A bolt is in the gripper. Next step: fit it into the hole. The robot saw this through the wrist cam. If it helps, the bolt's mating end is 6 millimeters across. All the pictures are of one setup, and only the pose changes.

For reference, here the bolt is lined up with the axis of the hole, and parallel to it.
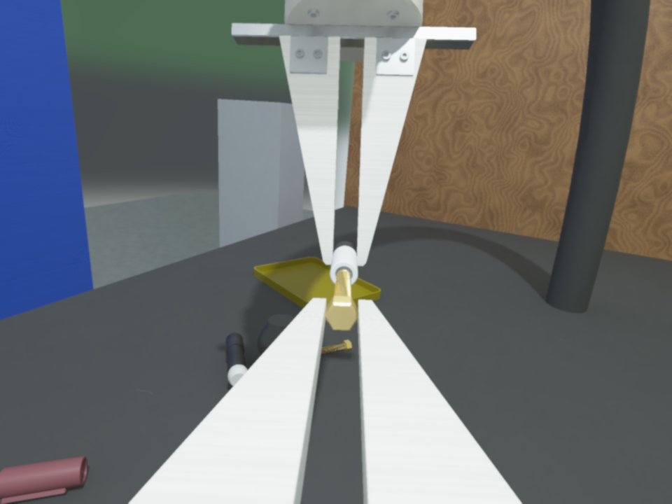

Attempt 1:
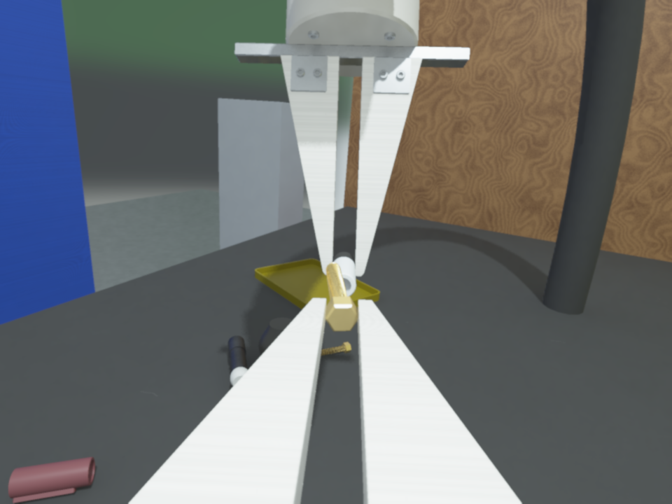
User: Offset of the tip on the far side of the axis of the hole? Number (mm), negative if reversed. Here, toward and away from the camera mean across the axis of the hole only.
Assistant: -10

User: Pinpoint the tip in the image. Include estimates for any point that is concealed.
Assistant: [333, 268]

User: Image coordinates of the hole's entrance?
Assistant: [342, 285]

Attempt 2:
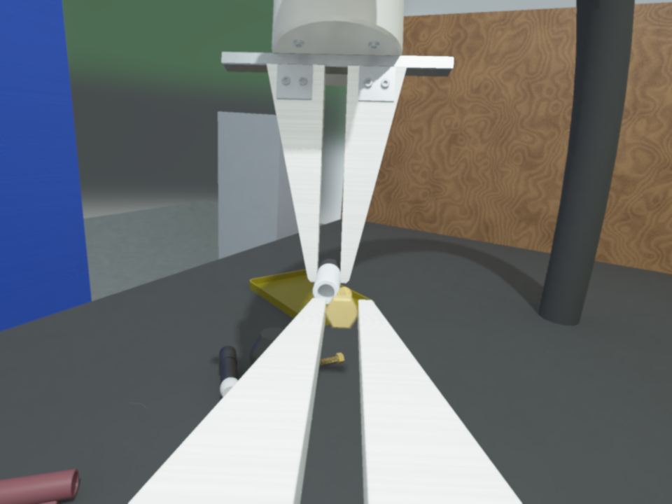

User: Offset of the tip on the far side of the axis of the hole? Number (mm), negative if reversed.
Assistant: -3

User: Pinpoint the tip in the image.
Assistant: [344, 294]

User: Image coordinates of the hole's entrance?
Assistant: [326, 292]

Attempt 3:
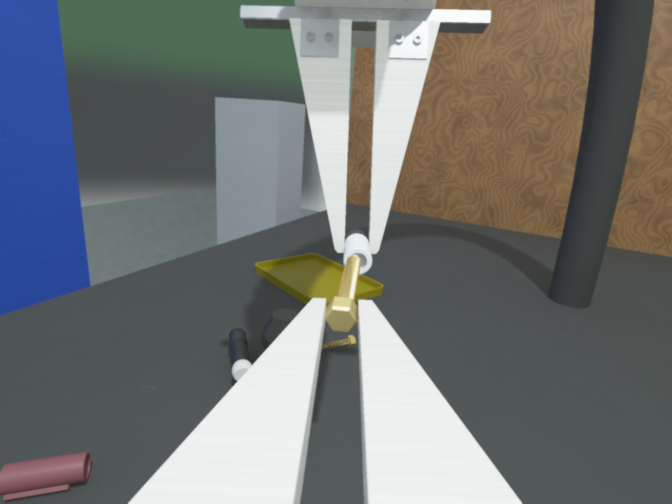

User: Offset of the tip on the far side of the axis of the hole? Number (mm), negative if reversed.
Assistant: 0

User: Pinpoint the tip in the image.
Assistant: [353, 261]

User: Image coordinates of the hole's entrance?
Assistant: [357, 261]

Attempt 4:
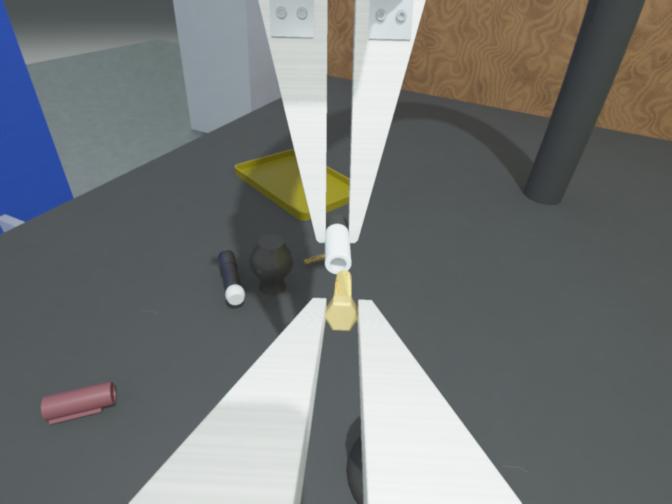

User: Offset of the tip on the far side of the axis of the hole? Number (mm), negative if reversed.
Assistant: -3

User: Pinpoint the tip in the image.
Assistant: [343, 276]

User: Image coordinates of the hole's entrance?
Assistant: [338, 264]
